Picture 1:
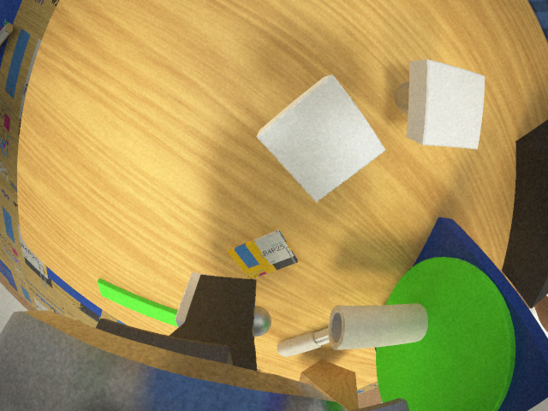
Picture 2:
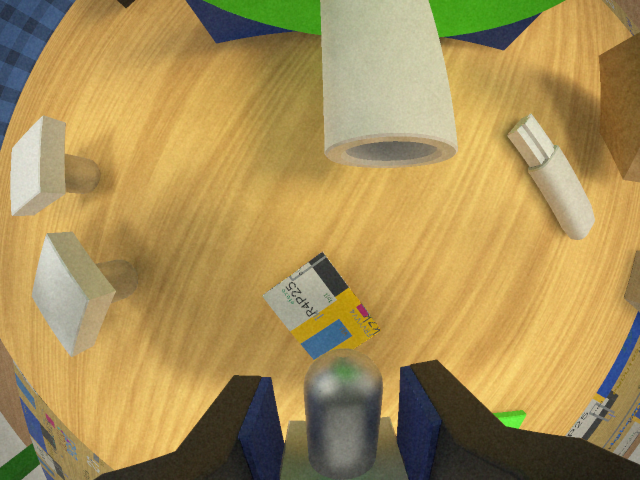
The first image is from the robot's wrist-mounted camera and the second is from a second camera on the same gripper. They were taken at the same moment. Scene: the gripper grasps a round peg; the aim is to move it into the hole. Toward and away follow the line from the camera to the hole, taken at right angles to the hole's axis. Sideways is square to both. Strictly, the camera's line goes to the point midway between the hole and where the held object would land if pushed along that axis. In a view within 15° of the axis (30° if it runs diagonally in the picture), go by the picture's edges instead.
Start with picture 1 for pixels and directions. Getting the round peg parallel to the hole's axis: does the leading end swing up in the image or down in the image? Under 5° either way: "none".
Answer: none
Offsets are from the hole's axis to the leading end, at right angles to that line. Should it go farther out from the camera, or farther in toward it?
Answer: Farther out from the camera, 10.4 mm.
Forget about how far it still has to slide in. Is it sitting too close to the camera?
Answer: Yes
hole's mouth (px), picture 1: (335, 327)
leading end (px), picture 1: (271, 322)
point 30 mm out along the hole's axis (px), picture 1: (278, 325)
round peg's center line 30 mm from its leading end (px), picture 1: (206, 314)
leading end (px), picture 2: (343, 353)
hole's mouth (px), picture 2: (391, 155)
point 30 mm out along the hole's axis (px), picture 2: (392, 318)
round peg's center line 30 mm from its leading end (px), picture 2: (342, 462)
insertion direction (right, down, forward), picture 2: [-0.02, -1.00, -0.07]
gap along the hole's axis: 34.6 mm
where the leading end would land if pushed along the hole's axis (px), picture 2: (340, 148)
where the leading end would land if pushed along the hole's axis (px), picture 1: (342, 325)
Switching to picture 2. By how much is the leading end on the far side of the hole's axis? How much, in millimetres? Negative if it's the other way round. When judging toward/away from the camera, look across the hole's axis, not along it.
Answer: -5.8
